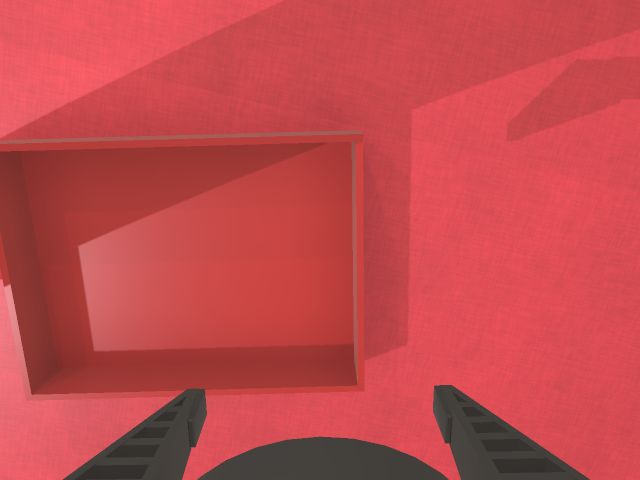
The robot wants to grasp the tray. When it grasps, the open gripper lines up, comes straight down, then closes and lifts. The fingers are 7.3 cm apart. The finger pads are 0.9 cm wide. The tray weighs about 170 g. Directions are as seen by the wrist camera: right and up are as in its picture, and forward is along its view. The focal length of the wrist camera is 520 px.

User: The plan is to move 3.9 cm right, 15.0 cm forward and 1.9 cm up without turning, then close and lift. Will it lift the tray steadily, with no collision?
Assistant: Yes.

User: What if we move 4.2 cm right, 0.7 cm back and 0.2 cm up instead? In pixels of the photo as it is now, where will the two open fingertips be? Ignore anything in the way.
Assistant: (338, 401) and (575, 397)

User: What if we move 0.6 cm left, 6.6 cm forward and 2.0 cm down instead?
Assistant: (225, 401) and (388, 398)

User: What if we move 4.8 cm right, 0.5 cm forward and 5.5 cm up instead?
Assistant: (355, 230) and (575, 227)

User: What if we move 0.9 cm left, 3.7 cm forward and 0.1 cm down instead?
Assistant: (203, 373) and (388, 370)

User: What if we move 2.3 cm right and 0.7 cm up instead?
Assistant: (278, 378) and (505, 374)
